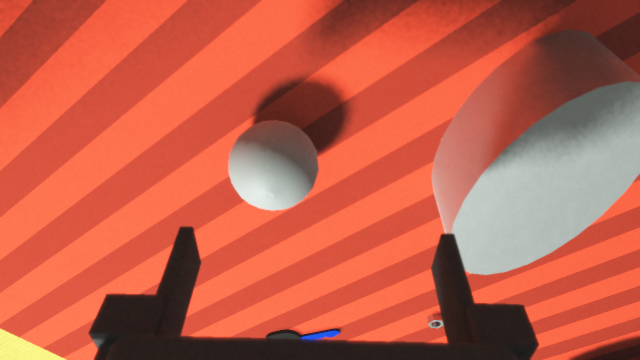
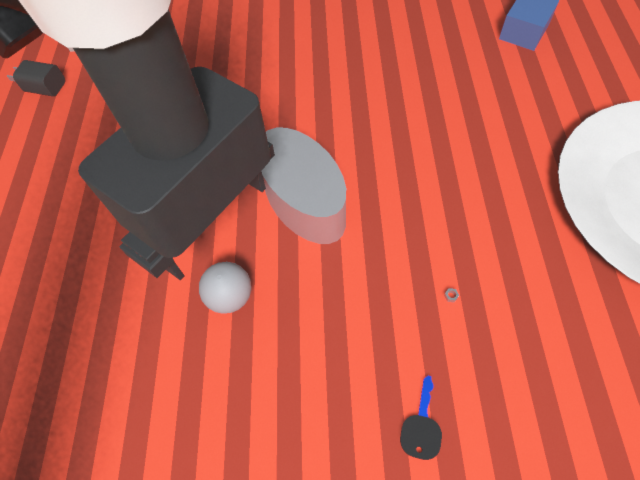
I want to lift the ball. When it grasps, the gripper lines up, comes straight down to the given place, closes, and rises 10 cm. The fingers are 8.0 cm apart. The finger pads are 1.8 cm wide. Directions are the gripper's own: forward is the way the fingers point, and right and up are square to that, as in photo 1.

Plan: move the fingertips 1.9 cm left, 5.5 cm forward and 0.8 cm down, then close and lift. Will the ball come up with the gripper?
Yes.

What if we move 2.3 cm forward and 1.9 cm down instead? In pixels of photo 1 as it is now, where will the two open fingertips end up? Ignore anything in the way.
[218, 235] and [415, 240]

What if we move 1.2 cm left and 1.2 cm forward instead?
[172, 218] and [396, 224]

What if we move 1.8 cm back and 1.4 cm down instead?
[192, 313] and [437, 319]

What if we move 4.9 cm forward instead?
[224, 157] and [413, 162]

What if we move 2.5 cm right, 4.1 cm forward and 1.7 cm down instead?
[284, 200] and [468, 205]

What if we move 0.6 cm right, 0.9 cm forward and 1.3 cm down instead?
[225, 251] and [440, 257]
